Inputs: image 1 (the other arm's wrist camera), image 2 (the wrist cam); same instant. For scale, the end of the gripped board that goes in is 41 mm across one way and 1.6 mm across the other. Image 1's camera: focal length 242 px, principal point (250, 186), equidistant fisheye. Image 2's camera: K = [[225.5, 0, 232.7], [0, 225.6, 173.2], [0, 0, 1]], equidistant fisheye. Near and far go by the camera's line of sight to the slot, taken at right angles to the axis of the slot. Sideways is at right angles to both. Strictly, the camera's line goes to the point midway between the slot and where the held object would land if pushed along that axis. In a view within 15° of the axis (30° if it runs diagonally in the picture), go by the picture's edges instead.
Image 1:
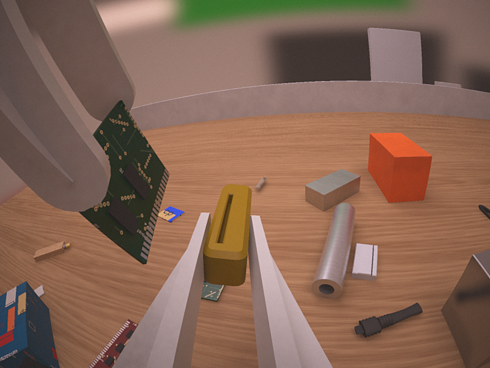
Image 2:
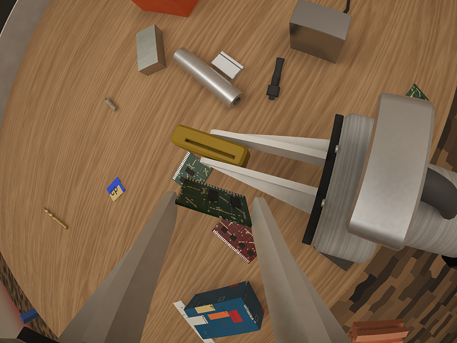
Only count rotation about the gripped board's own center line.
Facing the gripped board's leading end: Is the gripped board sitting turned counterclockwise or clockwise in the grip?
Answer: Counterclockwise
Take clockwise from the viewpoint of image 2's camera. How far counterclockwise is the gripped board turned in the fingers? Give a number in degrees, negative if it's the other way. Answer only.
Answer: -15.5
